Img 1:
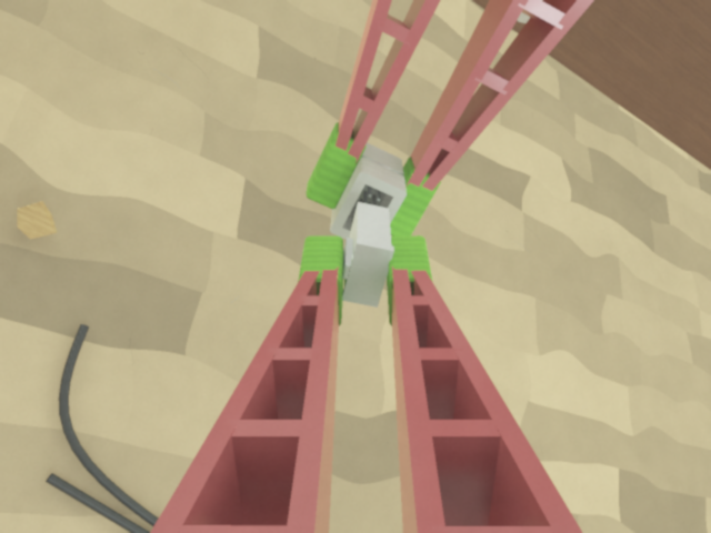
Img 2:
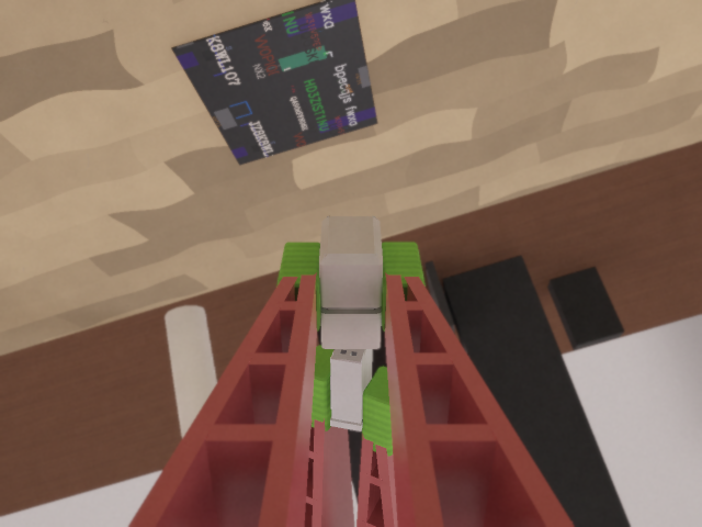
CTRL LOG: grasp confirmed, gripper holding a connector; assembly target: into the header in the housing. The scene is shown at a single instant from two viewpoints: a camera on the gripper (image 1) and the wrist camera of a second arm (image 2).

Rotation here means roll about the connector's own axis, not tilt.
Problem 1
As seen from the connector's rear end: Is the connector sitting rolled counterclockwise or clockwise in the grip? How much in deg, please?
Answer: 13 degrees clockwise
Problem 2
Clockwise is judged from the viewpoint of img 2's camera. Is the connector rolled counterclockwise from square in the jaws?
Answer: Yes
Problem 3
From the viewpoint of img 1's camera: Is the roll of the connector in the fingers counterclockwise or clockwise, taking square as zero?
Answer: Clockwise
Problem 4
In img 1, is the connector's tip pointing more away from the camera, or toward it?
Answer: Away
